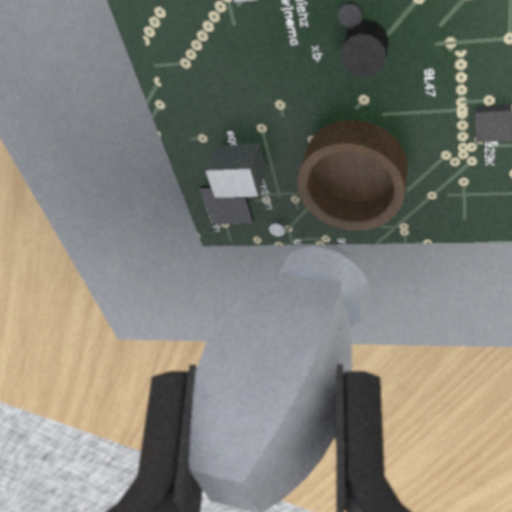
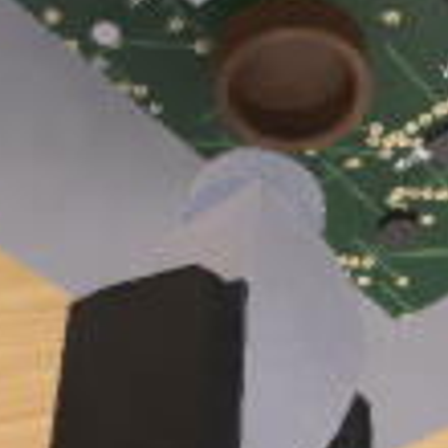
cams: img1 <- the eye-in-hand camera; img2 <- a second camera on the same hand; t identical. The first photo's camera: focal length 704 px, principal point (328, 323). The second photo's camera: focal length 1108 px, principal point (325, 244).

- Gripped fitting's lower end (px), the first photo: (334, 264)
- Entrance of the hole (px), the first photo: (350, 189)
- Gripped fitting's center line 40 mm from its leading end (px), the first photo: (251, 438)
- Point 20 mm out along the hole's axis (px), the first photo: (335, 257)
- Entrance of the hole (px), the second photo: (294, 93)
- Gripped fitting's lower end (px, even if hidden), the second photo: (260, 186)
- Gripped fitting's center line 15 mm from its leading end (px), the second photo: (247, 259)
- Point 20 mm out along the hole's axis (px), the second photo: (303, 193)
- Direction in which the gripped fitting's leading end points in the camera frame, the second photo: [0.06, -0.62, 0.78]
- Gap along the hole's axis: 16 mm
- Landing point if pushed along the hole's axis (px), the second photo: (256, 106)
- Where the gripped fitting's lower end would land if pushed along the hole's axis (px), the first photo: (345, 210)
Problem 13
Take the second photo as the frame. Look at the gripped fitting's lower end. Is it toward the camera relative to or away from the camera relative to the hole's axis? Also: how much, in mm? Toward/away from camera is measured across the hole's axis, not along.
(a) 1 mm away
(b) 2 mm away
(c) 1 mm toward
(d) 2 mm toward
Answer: b
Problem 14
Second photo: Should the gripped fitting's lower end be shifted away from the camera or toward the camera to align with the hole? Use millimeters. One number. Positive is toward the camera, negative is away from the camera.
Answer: +2
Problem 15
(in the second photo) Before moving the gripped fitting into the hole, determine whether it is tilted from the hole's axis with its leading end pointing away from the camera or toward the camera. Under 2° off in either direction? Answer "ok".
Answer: Away
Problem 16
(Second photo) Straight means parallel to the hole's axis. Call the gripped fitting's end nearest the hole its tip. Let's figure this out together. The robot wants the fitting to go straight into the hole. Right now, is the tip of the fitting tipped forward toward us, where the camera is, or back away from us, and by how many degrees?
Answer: Back away from us, 8 degrees.
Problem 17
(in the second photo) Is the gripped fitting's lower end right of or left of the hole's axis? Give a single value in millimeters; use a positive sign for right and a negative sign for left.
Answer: -5
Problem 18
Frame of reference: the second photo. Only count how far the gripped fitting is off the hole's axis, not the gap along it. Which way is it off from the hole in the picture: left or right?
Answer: Left
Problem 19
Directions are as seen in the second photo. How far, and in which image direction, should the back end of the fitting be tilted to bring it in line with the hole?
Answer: 8° to the right
